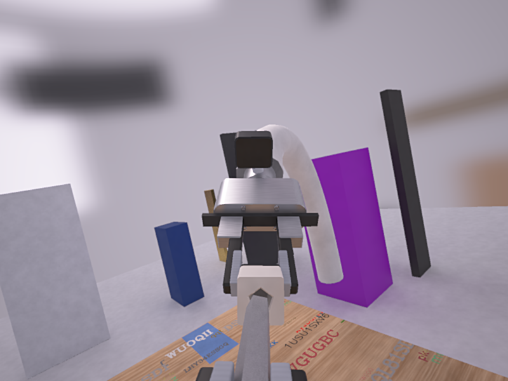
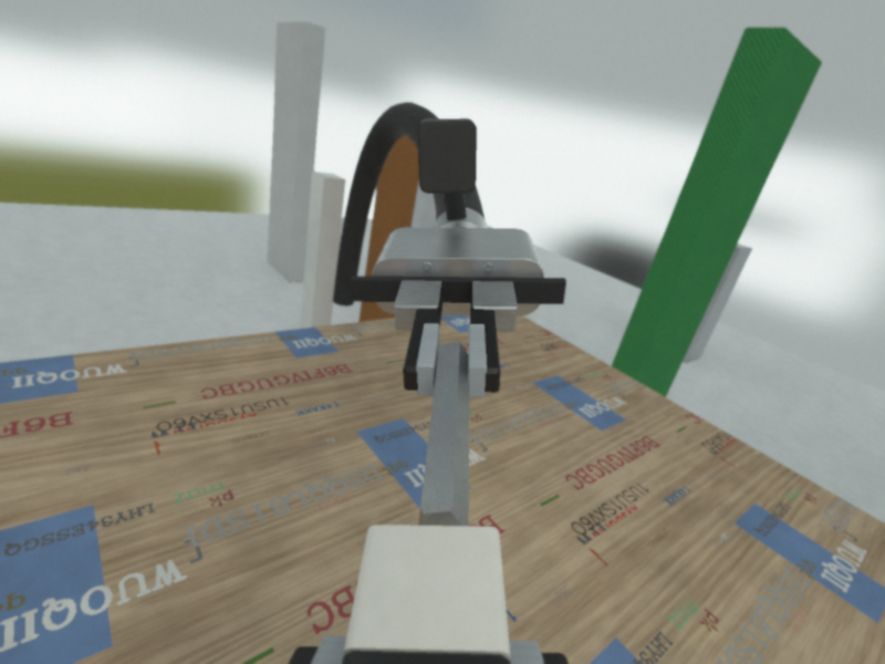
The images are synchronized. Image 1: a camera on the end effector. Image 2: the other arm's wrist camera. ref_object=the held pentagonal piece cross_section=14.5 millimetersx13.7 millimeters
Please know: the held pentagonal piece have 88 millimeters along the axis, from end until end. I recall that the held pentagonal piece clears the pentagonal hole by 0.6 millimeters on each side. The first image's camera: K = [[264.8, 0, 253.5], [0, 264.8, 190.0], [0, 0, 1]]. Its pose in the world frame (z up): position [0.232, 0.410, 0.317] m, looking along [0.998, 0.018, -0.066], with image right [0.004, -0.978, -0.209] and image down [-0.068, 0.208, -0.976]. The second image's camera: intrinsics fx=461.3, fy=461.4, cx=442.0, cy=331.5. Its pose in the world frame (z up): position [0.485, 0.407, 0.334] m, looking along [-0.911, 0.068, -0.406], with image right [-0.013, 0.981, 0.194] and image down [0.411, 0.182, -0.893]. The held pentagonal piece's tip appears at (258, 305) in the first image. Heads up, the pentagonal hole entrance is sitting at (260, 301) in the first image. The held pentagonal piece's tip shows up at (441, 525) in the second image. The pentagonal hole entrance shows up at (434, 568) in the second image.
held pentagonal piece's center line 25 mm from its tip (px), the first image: (257, 324)
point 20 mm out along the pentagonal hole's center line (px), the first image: (260, 314)
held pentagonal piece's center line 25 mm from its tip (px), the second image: (445, 458)
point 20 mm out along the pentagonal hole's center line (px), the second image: (437, 504)
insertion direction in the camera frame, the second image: [-0.03, 0.48, -0.87]
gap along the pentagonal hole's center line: 11.5 mm
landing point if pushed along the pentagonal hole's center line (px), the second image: (439, 564)
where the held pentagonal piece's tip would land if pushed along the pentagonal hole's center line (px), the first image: (258, 298)
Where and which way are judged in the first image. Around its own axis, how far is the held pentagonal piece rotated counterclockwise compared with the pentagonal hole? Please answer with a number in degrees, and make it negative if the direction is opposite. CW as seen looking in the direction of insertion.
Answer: 25
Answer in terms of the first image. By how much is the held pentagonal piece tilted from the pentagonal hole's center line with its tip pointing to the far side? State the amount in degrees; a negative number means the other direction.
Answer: 1
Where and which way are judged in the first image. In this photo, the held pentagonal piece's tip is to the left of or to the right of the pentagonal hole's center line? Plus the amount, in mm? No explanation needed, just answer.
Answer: left, 1.3 mm
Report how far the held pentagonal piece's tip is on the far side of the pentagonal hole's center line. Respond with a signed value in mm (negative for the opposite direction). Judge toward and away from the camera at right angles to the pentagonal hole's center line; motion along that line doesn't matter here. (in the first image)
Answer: -1.8
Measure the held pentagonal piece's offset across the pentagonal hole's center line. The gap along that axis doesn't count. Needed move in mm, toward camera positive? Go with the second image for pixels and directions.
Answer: -1.9 mm
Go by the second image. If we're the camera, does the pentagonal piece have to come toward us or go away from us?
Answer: away from us
